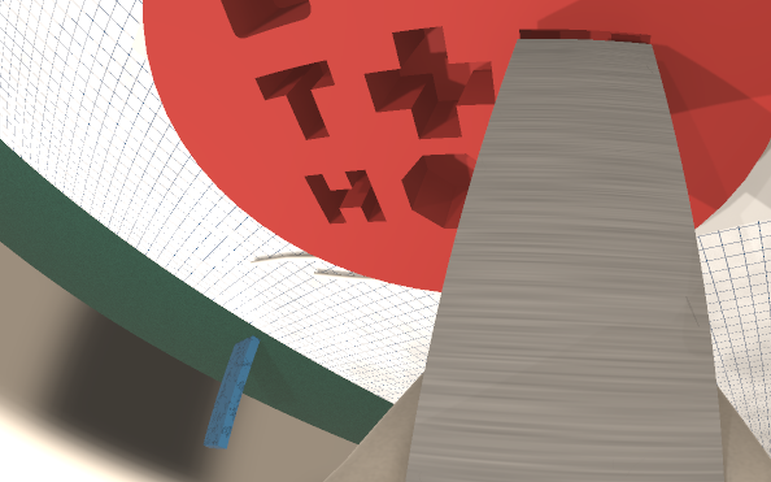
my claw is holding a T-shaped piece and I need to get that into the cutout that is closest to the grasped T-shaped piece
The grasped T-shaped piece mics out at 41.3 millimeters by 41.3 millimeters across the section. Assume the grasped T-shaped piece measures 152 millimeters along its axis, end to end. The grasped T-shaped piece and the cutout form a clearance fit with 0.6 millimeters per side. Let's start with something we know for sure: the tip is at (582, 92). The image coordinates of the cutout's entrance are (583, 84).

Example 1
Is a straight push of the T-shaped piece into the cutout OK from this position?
Yes. It's lined up and straight, so slide it straight in.
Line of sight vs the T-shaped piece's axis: 29°
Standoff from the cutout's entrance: 6.8 mm
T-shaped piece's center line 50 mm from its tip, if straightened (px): (577, 185)
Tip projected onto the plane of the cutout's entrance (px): (583, 83)
